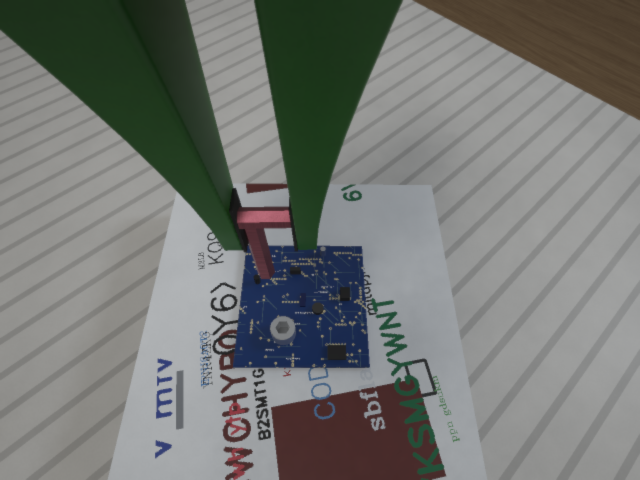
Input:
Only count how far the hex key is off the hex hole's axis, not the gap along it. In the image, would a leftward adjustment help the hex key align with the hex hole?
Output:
No

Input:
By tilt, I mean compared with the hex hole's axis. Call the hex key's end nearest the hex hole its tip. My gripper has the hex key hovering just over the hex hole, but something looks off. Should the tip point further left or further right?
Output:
Further left.

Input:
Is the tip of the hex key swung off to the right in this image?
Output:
Yes.

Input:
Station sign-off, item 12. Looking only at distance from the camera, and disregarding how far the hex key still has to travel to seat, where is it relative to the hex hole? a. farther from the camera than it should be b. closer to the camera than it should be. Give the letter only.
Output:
a
